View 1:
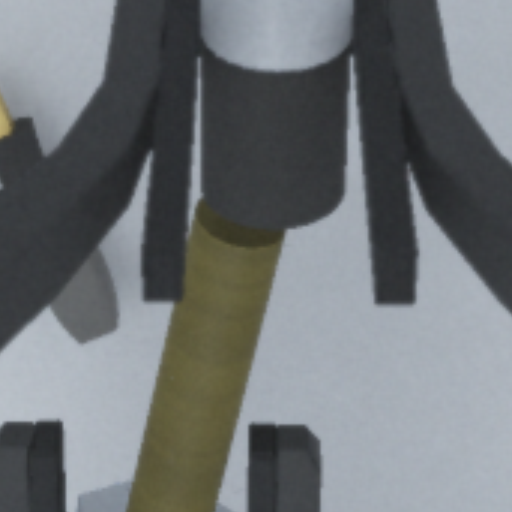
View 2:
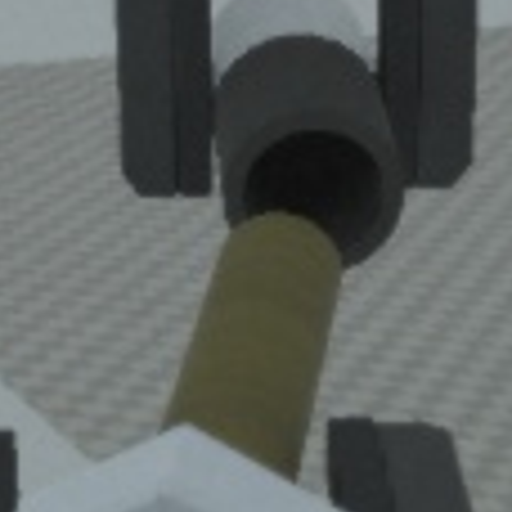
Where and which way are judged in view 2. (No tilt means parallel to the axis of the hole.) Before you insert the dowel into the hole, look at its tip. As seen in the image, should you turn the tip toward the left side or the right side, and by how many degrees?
The left side, 11 degrees
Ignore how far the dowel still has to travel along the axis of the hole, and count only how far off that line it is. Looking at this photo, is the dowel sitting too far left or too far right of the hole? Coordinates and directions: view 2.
It's sitting too far left.
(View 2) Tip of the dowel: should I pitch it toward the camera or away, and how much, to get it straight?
Toward, 2°
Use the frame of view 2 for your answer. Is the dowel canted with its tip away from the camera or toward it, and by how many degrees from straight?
Tip away from the camera, 2°
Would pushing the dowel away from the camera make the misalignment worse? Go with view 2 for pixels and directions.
Yes
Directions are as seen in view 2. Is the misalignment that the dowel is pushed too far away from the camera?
Yes
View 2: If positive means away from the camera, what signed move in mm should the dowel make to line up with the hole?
-2.3 mm
